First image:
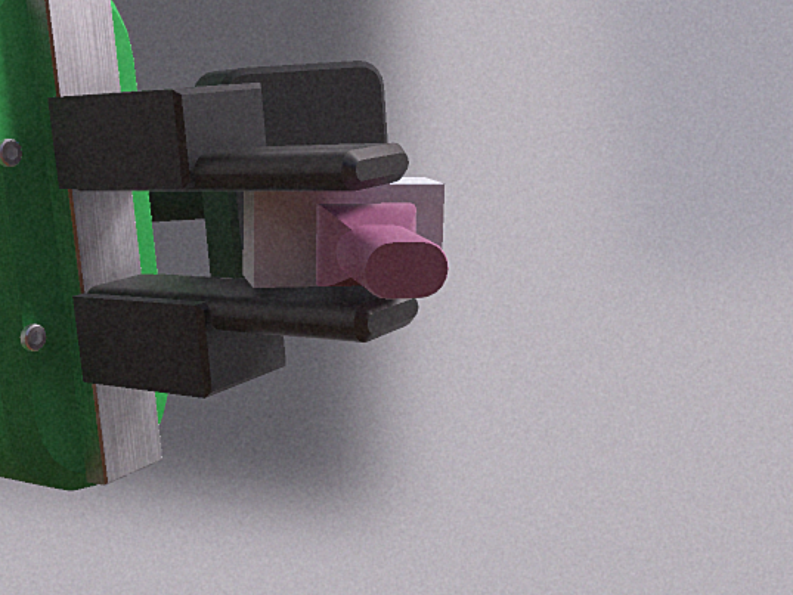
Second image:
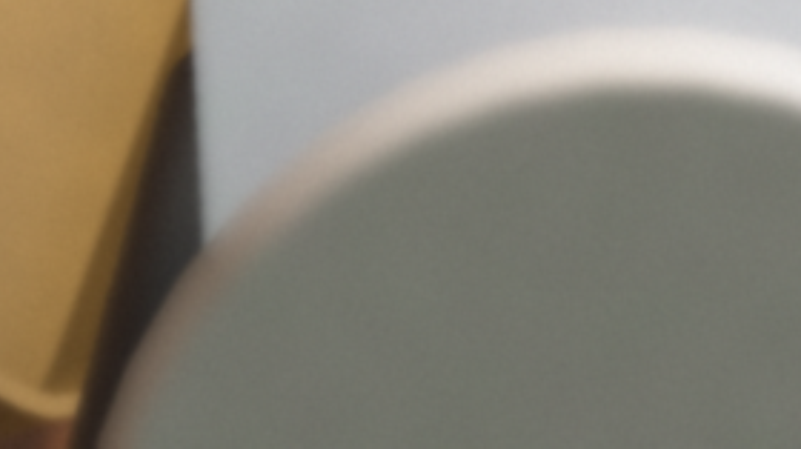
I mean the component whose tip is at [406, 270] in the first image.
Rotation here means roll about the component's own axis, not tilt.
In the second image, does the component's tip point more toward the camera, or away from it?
away
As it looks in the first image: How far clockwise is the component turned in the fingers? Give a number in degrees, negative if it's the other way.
6
